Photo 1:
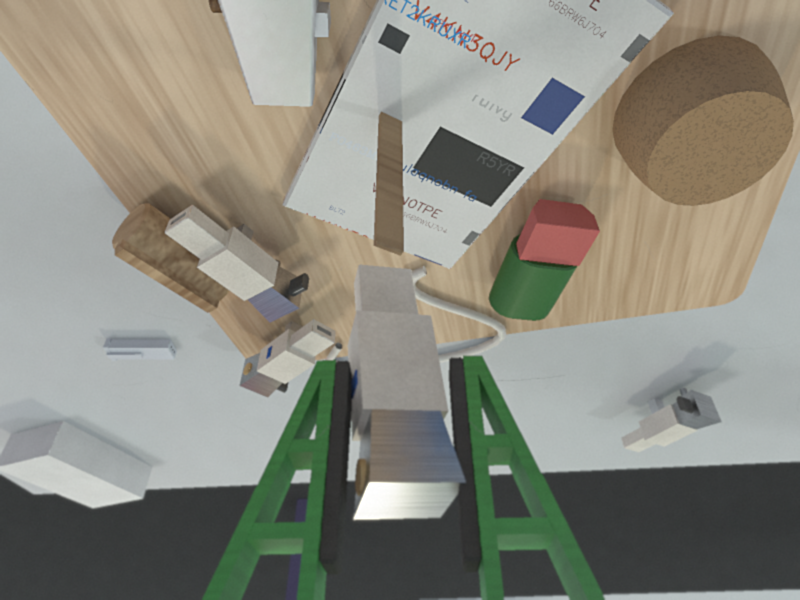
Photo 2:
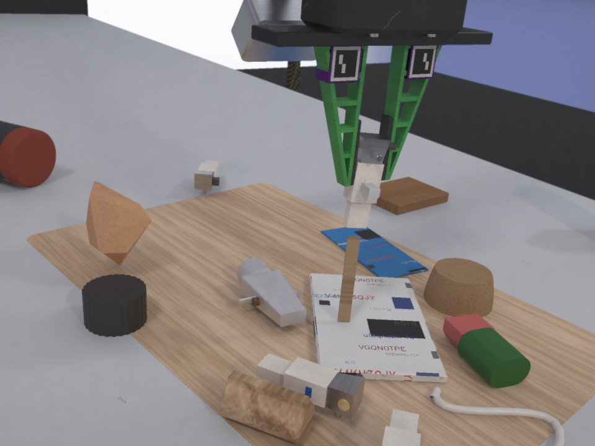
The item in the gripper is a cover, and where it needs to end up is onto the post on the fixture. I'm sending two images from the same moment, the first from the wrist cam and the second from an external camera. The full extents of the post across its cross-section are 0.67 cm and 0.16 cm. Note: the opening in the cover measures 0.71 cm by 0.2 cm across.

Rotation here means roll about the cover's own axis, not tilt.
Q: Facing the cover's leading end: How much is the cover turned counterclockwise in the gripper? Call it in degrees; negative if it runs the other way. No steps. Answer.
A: 16

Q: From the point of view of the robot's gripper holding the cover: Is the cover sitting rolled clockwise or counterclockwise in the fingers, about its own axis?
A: clockwise
